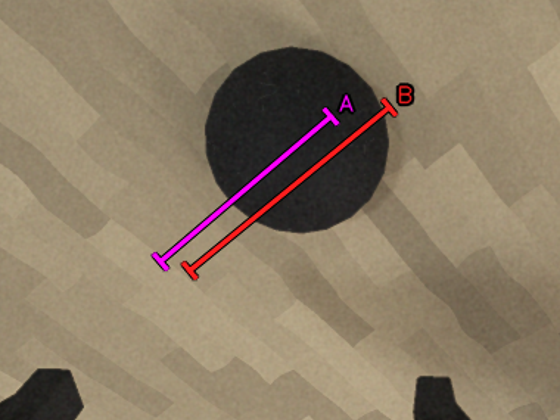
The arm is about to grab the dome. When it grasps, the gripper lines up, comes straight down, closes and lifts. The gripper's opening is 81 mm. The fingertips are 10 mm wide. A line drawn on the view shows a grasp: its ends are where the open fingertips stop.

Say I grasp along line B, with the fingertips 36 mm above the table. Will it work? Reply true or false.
false
